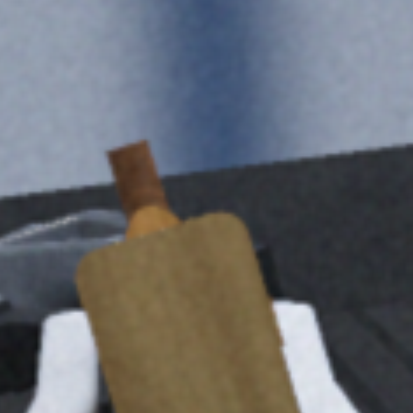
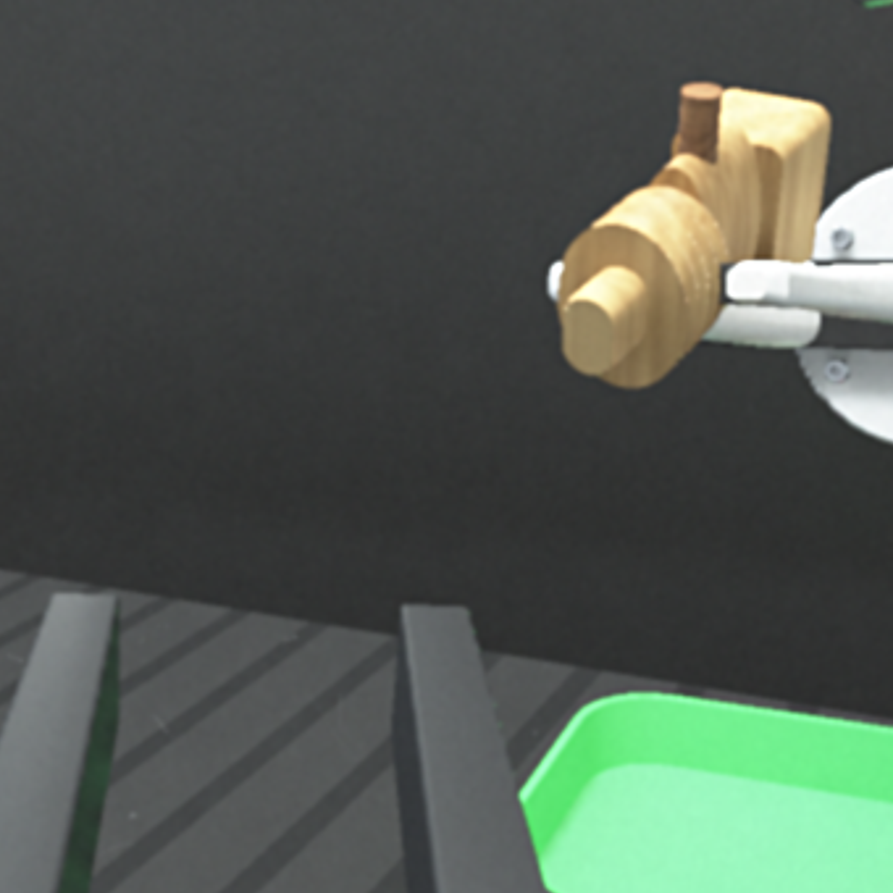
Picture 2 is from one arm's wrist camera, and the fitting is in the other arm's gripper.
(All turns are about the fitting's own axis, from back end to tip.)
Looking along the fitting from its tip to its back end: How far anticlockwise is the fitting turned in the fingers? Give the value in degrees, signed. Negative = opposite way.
-15
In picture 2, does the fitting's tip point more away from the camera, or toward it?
toward
